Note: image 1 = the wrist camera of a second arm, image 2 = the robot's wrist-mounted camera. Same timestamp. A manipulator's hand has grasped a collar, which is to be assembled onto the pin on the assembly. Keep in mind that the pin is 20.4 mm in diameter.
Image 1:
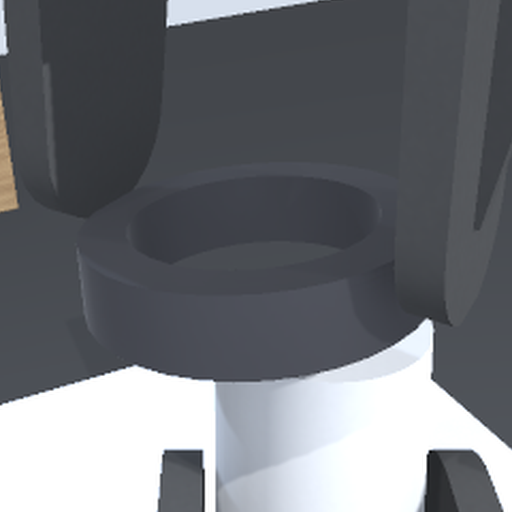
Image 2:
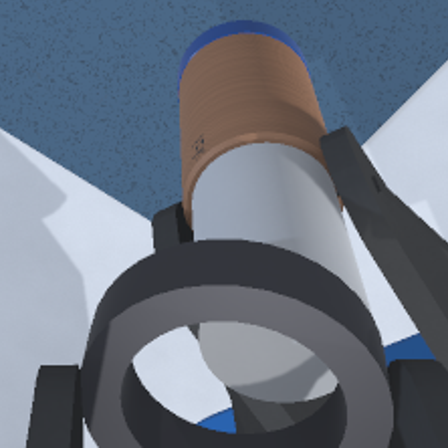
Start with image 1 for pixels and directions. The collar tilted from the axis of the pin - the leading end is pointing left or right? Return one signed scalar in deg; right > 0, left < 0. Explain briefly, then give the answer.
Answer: Leading end at (260, 290)
10 mm back along its center line: (250, 191)
If it were straight, that would be at (261, 192)
The difference has a component of 10.2 px left
At about 10.59 px/mm, that's 10.2 / 10.59 = 1.0 mm
Its tail end leans asin(1.0 / 10) = 6° that way, so its leading end points right
So: +6
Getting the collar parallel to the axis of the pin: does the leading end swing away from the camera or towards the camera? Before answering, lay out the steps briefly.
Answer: Leading end at (260, 290)
10 mm back along its center line: (250, 191)
If it were straight, that would be at (261, 192)
The difference has a component of 1.8 px away from the camera
At about 4.04 px/mm, that's 1.8 / 4.04 = 0.4 mm
Its tail end leans asin(0.4 / 10) = 2° that way, so its leading end points towards the camera
So: Away
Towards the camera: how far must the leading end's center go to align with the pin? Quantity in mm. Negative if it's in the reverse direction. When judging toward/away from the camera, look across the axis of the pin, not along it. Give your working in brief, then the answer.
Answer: Image 1: leading end at (260, 290), pin at (322, 320)
Image 2: leading end at (234, 356), pin at (286, 337)
Let g be the gap along the axis, d the offset away from image 1's camera, and s the offset to the right in image 1
s ≈ -6.0 mm
In image 1 it looks 2.4 mm out along the axis: 0.87 g + 0.49 d + 0.02 s = 2.4
In image 2 it looks 1.3 mm out along the axis: 0.71 g - 0.68 d - 0.17 s = 1.3
Solving: g = 2.0 mm, d = 1.6 mm
So: +1.6
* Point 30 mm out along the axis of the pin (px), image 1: (330, 8)
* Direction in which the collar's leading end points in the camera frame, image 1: [0.09, 0.98, 0.15]
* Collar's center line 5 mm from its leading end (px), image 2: (232, 391)
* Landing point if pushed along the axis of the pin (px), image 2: (232, 343)
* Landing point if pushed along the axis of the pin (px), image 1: (259, 308)
